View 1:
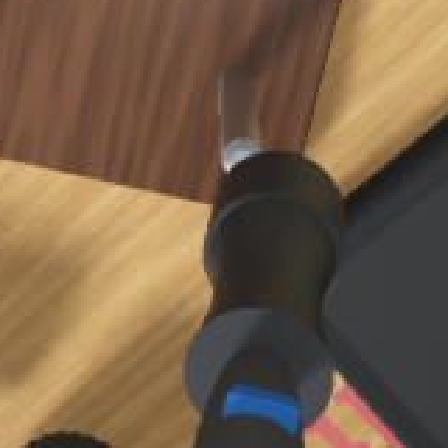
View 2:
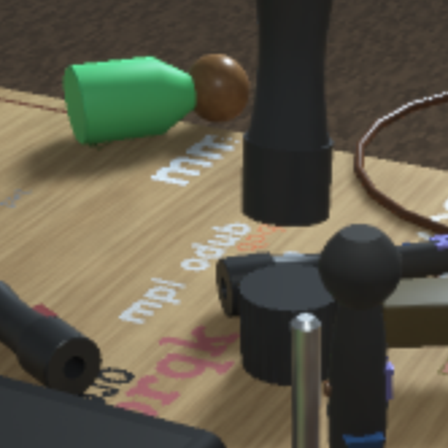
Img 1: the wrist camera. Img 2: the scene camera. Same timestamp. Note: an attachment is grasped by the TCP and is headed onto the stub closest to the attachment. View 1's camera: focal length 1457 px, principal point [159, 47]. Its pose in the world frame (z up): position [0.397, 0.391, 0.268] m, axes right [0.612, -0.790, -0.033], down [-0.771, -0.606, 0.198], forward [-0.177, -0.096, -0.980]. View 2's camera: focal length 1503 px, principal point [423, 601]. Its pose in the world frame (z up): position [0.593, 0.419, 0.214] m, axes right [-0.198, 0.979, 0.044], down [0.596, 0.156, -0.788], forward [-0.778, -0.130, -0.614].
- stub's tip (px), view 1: [243, 160]
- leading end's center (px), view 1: [278, 210]
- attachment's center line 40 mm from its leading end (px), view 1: [256, 389]
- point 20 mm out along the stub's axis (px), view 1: [247, 209]
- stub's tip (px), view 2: [305, 317]
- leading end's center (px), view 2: [285, 214]
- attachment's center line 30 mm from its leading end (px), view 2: [293, 26]
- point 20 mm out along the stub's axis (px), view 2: [305, 210]
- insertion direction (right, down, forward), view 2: [-0.04, 0.79, 0.61]
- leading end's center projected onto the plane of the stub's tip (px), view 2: [286, 320]
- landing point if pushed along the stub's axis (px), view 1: [270, 162]
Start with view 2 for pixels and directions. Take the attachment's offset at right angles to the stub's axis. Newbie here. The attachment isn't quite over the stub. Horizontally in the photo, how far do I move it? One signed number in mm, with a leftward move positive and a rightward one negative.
-3.3 mm
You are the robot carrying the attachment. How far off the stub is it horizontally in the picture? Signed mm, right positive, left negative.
-3.3 mm
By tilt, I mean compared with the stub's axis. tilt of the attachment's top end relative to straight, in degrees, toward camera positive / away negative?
-7°
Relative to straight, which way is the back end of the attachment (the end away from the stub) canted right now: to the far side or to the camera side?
Far side
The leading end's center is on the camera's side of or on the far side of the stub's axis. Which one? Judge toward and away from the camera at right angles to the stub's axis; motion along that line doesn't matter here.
camera's side
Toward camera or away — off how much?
1.2 mm toward the camera.
